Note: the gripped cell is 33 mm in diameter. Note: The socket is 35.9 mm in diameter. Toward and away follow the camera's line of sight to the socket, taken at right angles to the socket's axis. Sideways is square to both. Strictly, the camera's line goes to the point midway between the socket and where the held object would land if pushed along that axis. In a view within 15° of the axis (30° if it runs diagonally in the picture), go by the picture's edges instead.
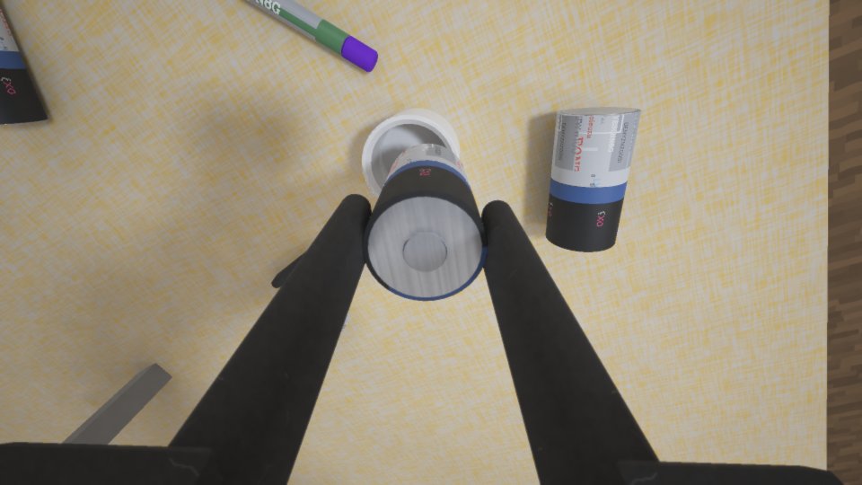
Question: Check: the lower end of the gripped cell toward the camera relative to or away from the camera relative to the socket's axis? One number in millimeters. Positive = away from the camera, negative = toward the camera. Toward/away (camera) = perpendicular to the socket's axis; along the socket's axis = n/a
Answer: +0.7

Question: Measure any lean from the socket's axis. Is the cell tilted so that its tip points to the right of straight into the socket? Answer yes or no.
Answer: no

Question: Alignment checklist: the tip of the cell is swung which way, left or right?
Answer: left

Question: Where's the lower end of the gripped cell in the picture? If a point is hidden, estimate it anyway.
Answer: (427, 183)

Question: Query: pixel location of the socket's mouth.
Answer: (409, 167)

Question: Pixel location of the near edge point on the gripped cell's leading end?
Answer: (444, 147)

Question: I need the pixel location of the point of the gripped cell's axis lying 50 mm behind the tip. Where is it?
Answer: (425, 233)

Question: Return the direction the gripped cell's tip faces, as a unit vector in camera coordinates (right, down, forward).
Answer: [0.00, -0.45, 0.89]

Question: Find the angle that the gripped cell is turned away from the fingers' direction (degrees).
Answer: 0 degrees

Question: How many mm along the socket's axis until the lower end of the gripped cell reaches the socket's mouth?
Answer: 8.1 mm

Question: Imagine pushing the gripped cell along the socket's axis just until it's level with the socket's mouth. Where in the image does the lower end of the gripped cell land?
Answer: (429, 177)
